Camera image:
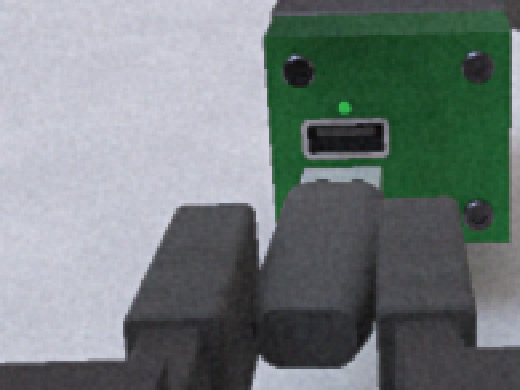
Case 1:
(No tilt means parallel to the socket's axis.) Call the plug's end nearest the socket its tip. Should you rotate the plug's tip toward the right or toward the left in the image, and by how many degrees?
Toward the left, 2°
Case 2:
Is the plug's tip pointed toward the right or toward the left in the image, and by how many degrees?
Toward the right, 2°
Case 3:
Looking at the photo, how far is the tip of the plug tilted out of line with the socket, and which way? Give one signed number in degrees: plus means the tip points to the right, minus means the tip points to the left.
2°
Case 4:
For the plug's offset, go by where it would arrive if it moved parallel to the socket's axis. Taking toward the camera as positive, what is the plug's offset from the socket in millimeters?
-3.0 mm
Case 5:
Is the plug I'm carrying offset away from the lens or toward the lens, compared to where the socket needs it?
It's offset away from the lens.
